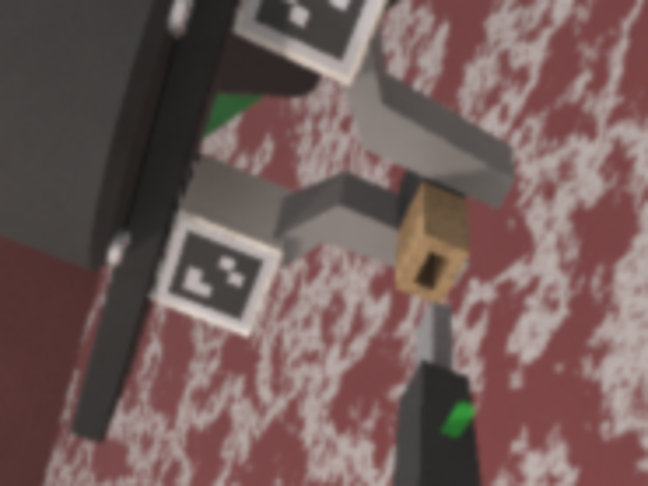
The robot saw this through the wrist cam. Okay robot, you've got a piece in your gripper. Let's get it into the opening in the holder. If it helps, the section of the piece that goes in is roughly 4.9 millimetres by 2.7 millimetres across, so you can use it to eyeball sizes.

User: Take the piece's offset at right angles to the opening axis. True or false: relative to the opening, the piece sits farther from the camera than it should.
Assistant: False
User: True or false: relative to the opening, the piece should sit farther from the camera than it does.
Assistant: True
